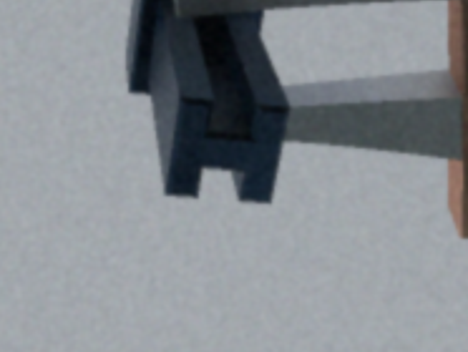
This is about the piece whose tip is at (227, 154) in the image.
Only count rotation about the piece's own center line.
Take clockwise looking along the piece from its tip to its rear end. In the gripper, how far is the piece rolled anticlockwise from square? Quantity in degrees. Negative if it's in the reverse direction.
-15
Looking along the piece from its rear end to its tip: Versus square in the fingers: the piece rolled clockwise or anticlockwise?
Anticlockwise
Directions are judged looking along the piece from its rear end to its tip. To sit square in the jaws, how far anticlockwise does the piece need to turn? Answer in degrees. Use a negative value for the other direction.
-15
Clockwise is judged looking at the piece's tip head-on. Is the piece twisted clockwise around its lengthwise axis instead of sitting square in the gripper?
Yes
